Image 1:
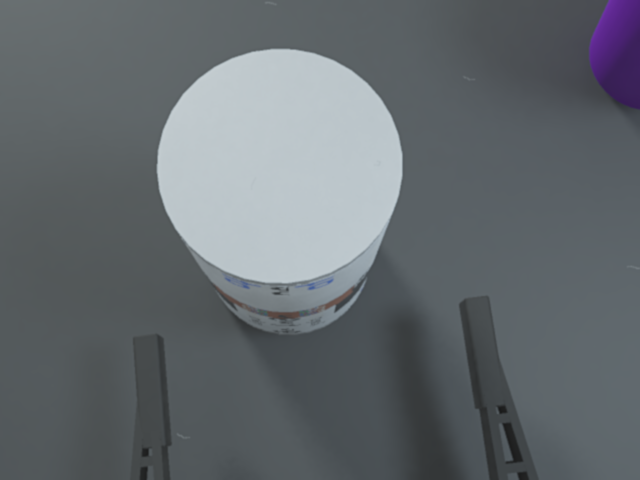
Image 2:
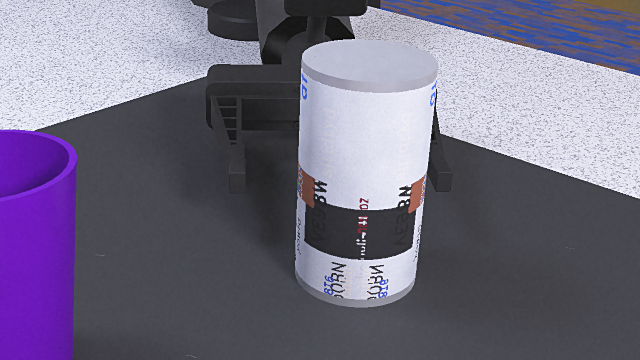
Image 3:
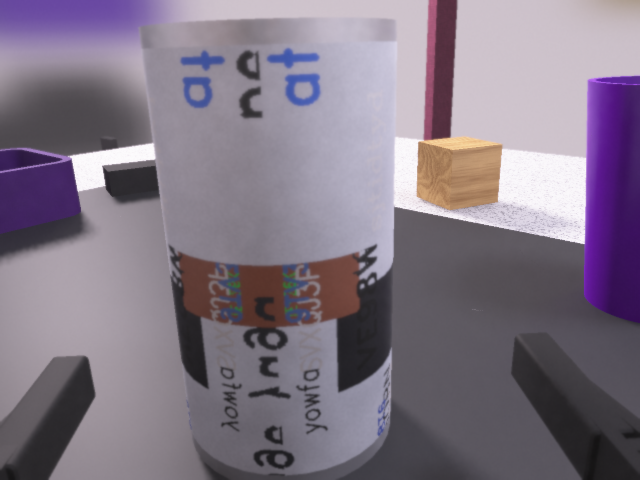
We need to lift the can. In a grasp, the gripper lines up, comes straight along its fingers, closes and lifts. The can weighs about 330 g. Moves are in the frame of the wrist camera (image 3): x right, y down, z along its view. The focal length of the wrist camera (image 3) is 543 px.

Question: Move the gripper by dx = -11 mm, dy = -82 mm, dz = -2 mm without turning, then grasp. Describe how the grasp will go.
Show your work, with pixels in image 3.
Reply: Open fingertips: (43, 52) and (471, 39)
Their height above the table: 117 mm
Way in: clear.
The fingers overlap it by 26 mm from their tips.
Width at the pads: 63 mm
Once gripped, the pads press on it about 15° from head-on.
Weight: about 330 g
Center of mass: (281, 244)
The pads can hold that.
Answer: It's held firmly, and lifts cleanly.

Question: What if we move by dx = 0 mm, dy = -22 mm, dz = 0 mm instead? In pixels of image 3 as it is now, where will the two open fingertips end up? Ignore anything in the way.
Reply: (92, 289) and (512, 270)

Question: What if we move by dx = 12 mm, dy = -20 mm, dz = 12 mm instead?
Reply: (154, 292) and (540, 274)

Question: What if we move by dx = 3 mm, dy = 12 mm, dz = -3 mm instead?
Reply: (98, 427) and (527, 403)

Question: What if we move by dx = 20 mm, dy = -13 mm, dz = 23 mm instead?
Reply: (192, 312) and (551, 295)

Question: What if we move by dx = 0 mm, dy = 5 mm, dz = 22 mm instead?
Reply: (124, 373) and (486, 355)

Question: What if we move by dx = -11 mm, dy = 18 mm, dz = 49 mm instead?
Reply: (118, 392) and (430, 376)
